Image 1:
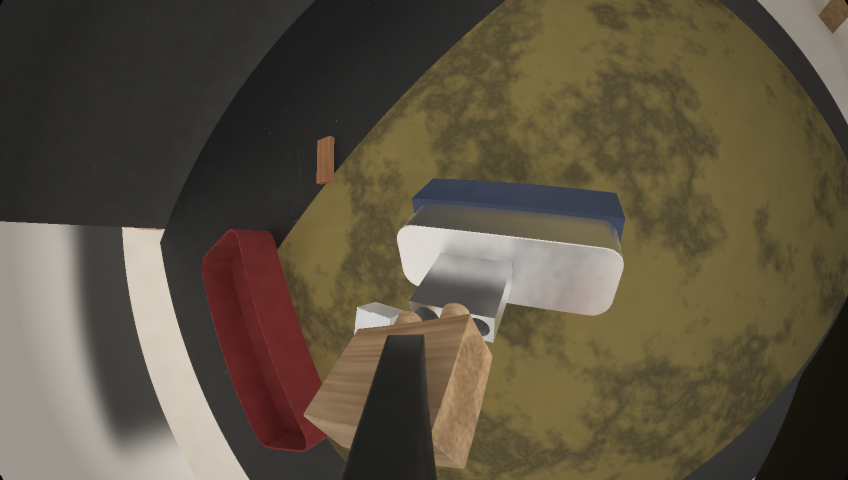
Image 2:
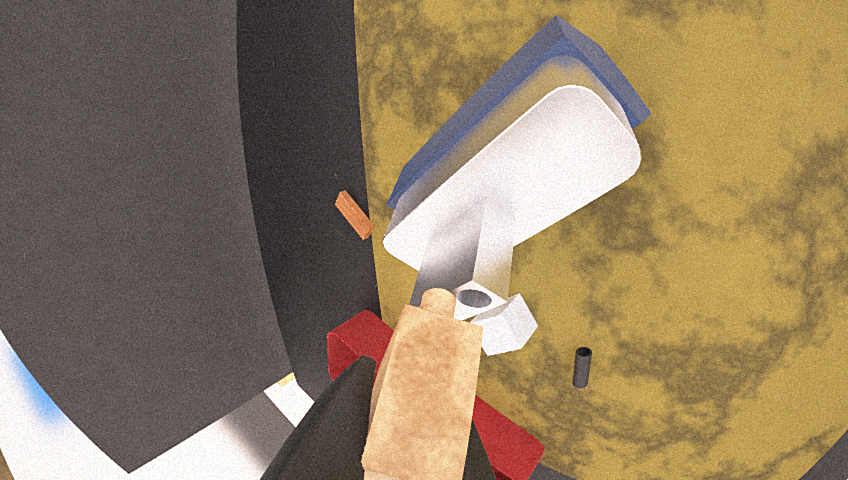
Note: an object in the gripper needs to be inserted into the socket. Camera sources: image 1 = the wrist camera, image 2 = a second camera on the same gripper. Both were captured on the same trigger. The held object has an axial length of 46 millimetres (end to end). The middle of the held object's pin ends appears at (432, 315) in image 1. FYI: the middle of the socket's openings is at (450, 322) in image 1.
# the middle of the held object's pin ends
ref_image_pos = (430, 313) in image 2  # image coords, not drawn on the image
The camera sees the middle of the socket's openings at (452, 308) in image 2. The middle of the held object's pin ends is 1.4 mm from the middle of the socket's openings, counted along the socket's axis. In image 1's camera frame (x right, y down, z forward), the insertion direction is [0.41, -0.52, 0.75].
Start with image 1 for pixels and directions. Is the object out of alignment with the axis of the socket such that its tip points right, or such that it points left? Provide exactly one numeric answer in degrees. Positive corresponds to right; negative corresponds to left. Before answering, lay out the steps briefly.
Tip at (432, 315)
10 mm back along its center line: (423, 338)
If it were straight, that would be at (420, 338)
The difference has a component of 2.9 px right
At about 3.3 px/mm, that's 2.9 / 3.3 = 0.9 mm
Its rear end leans asin(0.9 / 10) = 5° that way, so its tip points left
Final answer: -5

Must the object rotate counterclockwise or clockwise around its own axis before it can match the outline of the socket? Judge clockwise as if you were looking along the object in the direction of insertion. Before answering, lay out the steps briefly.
Across its tip, its midline runs from (401, 320) to (468, 309)
Matched to the socket, that would run from (396, 310) to (471, 320)
So it's rolled about 22° counterclockwise
Final answer: clockwise

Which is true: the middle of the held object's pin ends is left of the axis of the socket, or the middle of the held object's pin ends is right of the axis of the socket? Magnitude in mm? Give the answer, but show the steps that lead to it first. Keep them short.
Tip at (432, 315), socket at (450, 322)
Gap along the axis ≈ 1.4 mm
Pushed straight in, it lands at (434, 312)
Its miss has a component of 19.0 px left
Scale that way ≈ 3.04 px/mm
Offset = 19.0 / 3.04 = 6.2 mm
Final answer: 6.2 mm left

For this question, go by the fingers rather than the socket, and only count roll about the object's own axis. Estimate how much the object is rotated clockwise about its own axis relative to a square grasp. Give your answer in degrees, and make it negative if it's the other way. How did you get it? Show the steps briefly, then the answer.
Across its tip, its midline runs from (401, 320) to (468, 309)
Square in the fingers, that would run from (396, 308) to (471, 322)
So it's rolled about 25° counterclockwise
Final answer: -25

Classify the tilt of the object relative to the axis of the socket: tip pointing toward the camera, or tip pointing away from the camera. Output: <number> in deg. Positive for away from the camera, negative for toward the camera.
4
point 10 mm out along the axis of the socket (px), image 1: (439, 344)
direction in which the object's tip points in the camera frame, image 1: [0.31, -0.51, 0.80]
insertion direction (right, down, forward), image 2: [0.23, -0.75, 0.61]
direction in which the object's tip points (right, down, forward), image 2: [0.19, -0.69, 0.69]
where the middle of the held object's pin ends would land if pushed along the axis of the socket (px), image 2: (432, 309)
